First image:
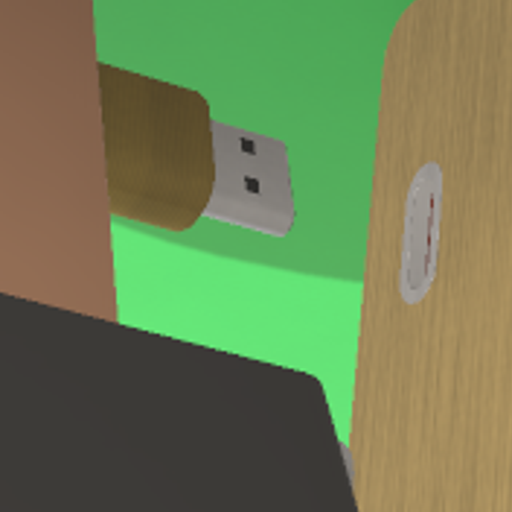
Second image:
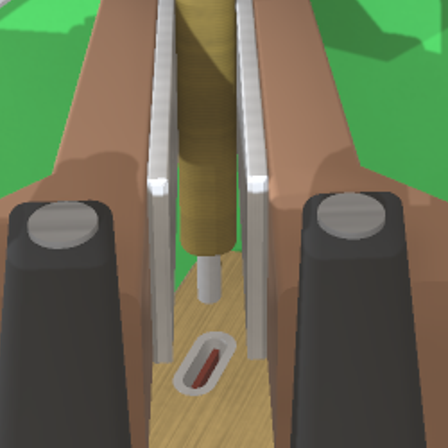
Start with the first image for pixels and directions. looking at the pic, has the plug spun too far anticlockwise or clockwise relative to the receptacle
anticlockwise
